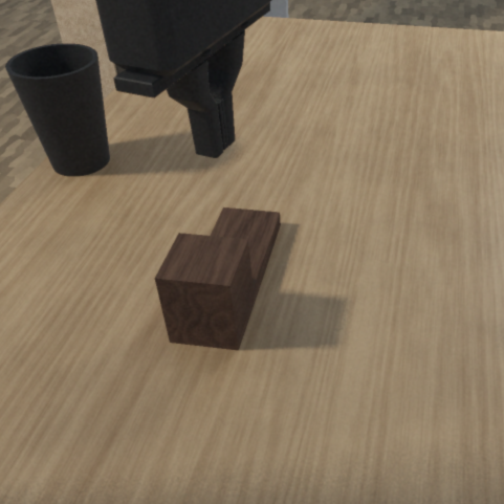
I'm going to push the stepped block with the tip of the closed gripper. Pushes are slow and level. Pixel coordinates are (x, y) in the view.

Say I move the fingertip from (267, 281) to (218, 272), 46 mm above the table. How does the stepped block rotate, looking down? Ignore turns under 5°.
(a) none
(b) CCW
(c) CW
c
